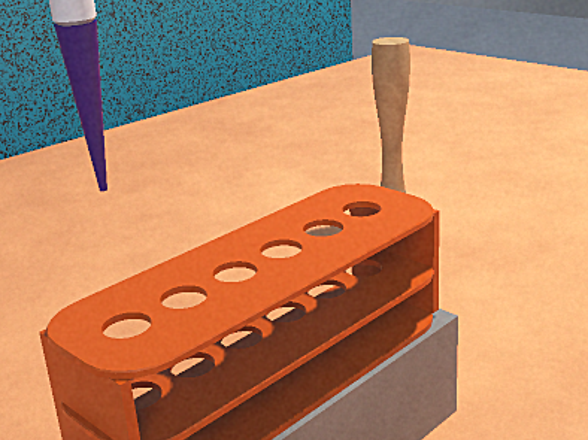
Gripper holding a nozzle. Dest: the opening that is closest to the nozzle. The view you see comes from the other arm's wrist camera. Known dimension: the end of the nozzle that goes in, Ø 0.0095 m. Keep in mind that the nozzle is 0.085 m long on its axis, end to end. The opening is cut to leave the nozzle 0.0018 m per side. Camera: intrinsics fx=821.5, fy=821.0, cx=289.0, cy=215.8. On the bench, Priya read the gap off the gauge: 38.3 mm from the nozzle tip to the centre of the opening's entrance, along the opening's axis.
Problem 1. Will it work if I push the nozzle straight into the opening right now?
Yes. It's lined up and straight, so push it straight in.
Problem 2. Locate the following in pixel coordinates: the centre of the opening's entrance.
(126, 324)
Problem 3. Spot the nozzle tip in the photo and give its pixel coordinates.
(103, 190)
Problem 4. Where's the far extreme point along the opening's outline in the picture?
(124, 313)
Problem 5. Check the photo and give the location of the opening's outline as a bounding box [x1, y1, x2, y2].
[101, 312, 151, 338]
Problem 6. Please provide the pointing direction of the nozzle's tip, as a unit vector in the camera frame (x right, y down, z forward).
[0.07, 0.91, 0.40]
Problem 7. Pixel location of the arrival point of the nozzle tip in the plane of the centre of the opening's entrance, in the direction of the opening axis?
(125, 325)
